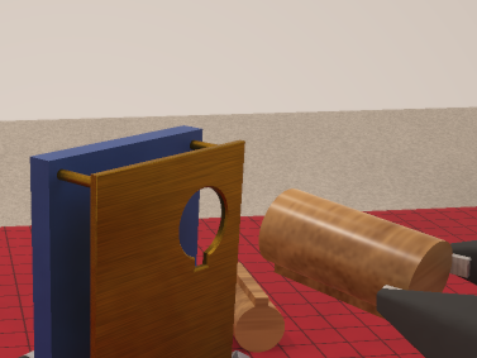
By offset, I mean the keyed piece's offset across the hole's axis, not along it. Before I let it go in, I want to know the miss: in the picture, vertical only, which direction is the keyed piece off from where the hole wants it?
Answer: Up
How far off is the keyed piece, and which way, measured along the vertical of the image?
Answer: 8 mm toward the top
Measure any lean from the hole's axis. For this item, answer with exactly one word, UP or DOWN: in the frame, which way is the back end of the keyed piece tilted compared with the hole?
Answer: DOWN
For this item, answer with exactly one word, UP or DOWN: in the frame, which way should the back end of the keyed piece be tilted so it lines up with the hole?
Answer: UP
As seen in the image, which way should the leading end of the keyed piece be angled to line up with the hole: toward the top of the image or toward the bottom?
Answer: bottom
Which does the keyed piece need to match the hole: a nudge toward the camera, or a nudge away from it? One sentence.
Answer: It needs a nudge away from the camera.
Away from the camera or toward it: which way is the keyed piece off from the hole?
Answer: toward
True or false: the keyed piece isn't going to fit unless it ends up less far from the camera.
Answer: False
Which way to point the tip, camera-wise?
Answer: Away from the camera.
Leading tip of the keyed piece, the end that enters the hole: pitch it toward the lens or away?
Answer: Away
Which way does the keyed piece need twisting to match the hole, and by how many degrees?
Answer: Clockwise, 10°
